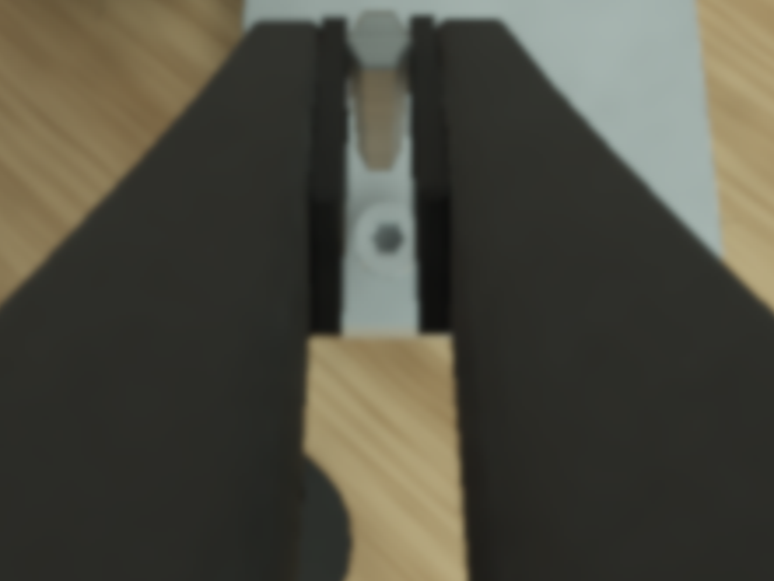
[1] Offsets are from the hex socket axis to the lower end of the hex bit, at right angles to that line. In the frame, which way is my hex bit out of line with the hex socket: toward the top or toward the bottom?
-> bottom
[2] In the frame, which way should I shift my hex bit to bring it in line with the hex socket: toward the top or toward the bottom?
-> top
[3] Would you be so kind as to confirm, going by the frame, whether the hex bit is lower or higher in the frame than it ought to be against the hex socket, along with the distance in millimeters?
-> Lower, 2 mm
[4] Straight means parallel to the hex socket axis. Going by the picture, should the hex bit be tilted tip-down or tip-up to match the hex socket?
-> tip-down
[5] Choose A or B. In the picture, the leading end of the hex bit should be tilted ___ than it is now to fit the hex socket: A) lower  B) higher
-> A
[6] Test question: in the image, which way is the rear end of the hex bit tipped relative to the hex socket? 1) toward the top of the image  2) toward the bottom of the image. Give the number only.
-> 2
